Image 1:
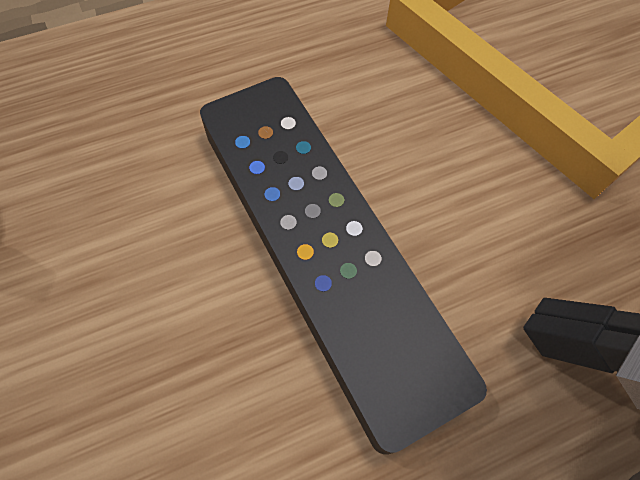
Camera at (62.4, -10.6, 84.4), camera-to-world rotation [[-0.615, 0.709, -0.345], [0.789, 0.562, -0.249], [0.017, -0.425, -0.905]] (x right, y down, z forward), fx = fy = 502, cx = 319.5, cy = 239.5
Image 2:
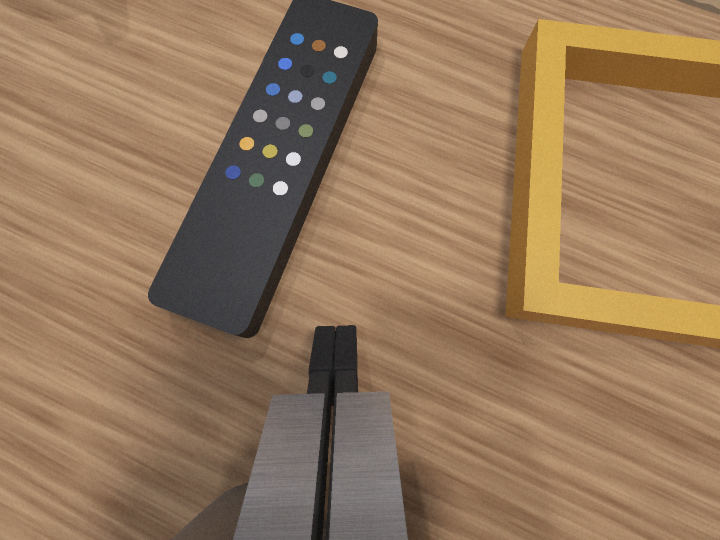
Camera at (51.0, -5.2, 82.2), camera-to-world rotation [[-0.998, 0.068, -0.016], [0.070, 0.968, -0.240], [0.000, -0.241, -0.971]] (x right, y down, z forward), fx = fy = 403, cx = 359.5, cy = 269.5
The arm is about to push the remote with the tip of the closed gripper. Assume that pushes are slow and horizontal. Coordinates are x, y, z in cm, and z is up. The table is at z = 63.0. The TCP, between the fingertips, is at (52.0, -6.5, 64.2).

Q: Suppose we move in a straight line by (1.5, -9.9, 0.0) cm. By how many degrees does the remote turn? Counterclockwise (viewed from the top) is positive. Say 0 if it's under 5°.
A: 0

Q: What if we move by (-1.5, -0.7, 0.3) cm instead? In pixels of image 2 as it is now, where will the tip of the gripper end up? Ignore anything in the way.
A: (368, 324)

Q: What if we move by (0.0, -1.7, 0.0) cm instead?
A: (334, 305)
